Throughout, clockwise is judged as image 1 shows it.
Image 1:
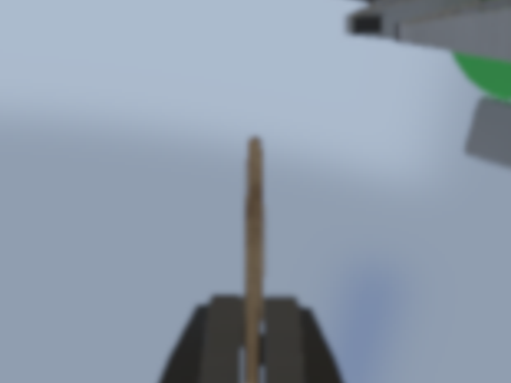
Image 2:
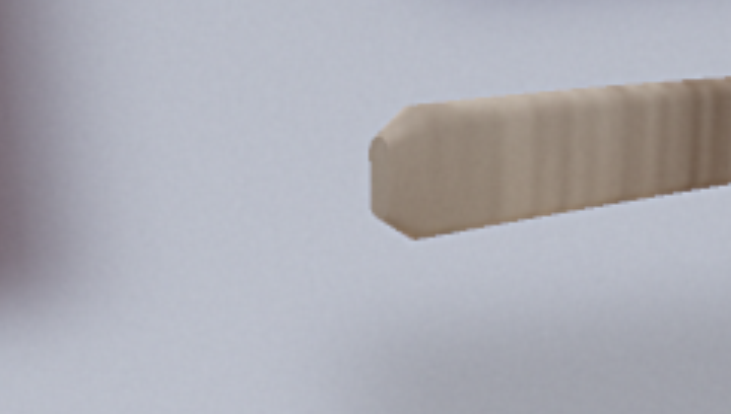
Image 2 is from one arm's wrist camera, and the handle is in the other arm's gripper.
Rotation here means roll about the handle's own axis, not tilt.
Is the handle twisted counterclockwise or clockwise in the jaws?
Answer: Counterclockwise
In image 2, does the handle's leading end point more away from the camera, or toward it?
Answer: Toward
